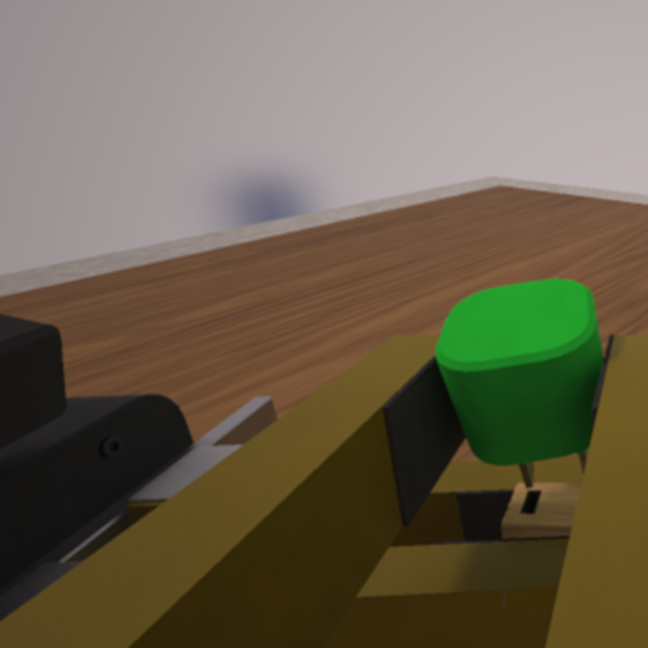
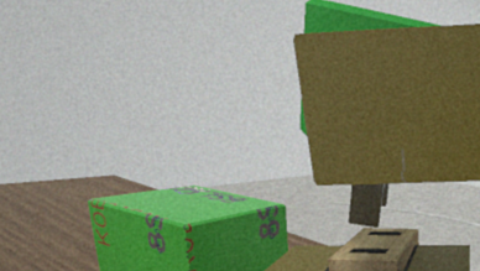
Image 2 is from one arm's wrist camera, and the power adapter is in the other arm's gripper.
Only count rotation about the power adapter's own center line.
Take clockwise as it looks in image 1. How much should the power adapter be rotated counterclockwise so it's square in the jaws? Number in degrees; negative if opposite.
-8.8
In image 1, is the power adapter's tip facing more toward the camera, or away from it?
Away
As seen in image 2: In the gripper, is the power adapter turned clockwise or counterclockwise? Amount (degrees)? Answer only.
8.8 degrees counterclockwise
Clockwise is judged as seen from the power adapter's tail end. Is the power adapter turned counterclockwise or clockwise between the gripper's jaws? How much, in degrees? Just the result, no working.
8.8 degrees counterclockwise
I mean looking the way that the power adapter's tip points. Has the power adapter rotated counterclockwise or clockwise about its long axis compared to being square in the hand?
Counterclockwise
